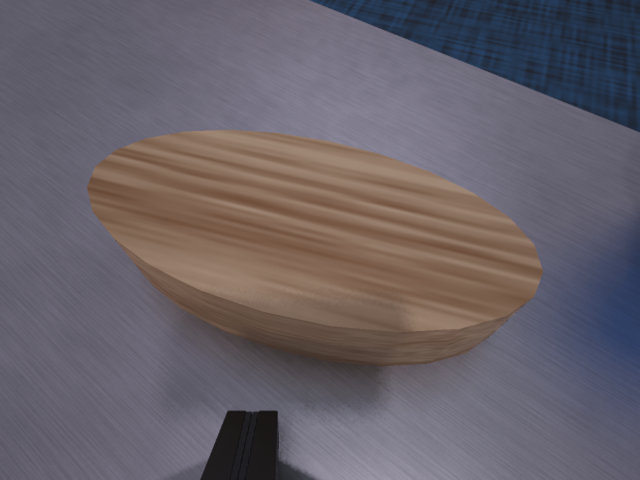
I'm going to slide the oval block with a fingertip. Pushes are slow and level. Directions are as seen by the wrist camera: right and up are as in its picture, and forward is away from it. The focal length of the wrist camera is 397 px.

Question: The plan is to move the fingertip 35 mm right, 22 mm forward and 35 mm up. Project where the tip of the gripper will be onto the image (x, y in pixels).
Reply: (359, 301)

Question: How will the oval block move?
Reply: It slides, and turns counterclockwise by about 20° (seen from above).
